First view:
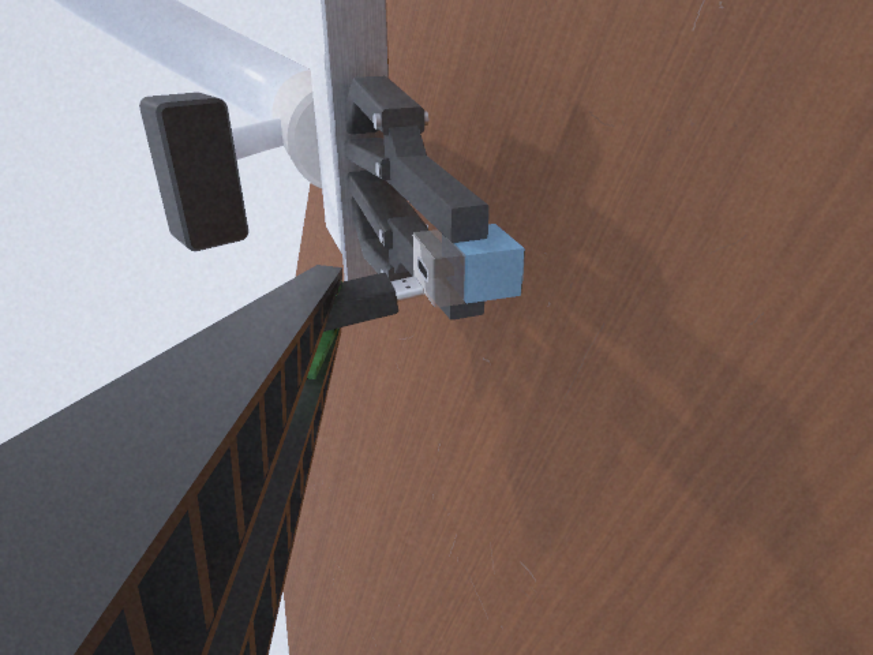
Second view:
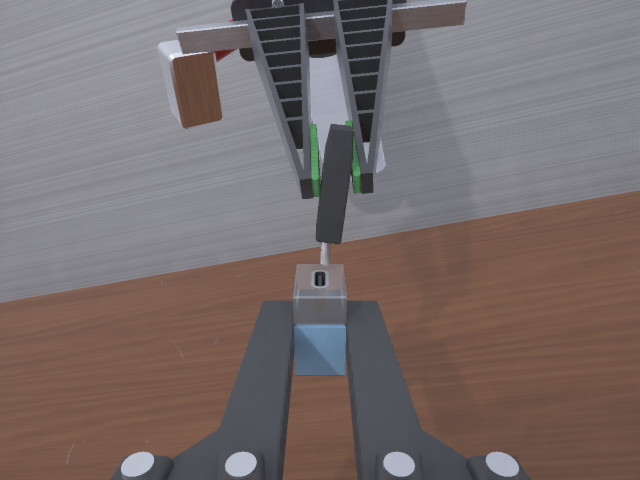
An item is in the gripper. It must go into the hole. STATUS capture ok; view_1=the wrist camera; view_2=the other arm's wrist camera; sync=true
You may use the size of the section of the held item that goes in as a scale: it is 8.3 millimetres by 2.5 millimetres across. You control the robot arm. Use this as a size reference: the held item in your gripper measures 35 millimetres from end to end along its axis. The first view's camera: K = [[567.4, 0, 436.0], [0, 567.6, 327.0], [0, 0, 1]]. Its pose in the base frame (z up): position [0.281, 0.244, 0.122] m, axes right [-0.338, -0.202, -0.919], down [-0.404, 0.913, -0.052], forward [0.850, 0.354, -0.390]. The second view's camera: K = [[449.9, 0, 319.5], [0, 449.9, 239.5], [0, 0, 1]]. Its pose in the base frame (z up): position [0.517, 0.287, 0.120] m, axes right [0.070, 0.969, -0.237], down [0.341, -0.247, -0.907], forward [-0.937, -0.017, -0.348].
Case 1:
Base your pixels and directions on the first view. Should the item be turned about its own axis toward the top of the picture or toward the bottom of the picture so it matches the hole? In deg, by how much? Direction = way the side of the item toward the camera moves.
0 degrees
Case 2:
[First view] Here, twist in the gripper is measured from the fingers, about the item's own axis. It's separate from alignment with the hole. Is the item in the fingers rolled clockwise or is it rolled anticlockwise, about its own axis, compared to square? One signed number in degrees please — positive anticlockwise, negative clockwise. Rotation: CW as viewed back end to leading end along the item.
0
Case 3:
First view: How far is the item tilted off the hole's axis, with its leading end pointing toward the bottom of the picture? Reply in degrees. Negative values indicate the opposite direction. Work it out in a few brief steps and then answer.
Leading end at (419, 285)
20 mm back along its center line: (339, 304)
If it were straight, that would be at (338, 296)
The difference has a component of 8.5 px toward the bottom of the picture
At about 4.23 px/mm, that's 8.5 / 4.23 = 2.0 mm
Its back end leans asin(2.0 / 20) = 6° that way, so its leading end points toward the top of the picture
Answer: -6
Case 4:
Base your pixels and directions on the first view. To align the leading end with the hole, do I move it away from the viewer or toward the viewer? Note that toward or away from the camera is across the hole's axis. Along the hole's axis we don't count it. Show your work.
The first view: leading end at (419, 285), hole at (422, 269)
The second view: leading end at (324, 259), hole at (320, 278)
Let g be the gap along the axis, d the offset away from the first view's camera, and s the offset downward in the first view
s ≈ 4.0 mm
In the first view it looks 1.2 mm out along the axis: 0.97 g + 0.25 d = 1.2
In the second view it looks 5.3 mm out along the axis: 0.89 g - 0.42 d + 0.2 s = 5.3
Solving: g = 2.6 mm, d = -5.2 mm
Answer: Away
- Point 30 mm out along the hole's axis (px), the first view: (302, 284)
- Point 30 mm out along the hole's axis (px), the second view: (320, 164)
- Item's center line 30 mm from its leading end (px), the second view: (338, 149)
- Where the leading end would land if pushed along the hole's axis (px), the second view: (324, 267)
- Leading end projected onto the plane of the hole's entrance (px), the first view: (430, 284)
